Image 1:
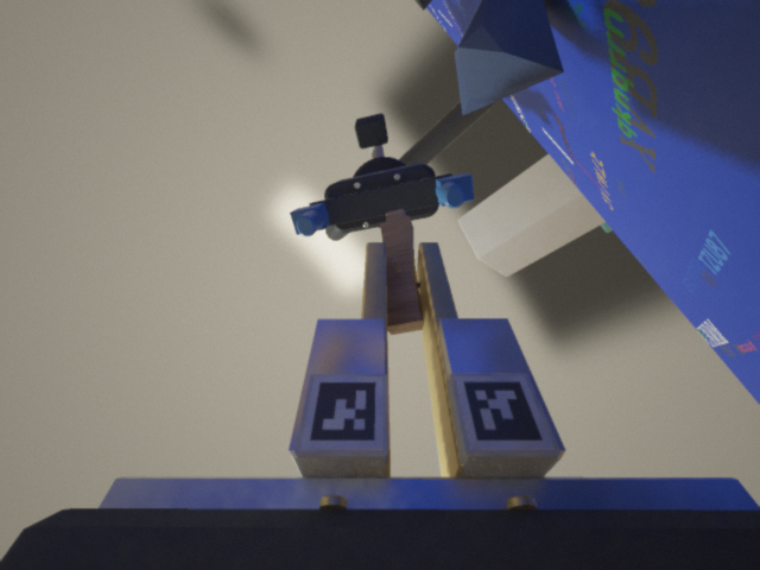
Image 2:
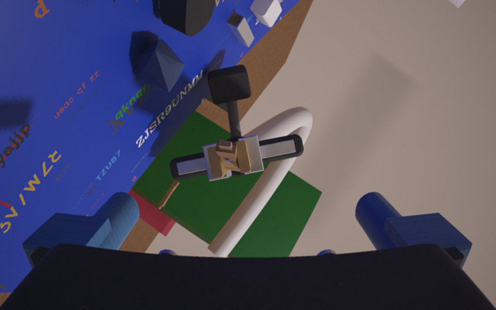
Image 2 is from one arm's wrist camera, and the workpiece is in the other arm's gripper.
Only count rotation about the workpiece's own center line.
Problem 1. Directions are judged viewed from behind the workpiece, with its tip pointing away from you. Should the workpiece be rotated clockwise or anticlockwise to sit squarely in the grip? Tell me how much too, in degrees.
19.2° clockwise

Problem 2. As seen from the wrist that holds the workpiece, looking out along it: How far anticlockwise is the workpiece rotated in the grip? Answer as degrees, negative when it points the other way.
19.2
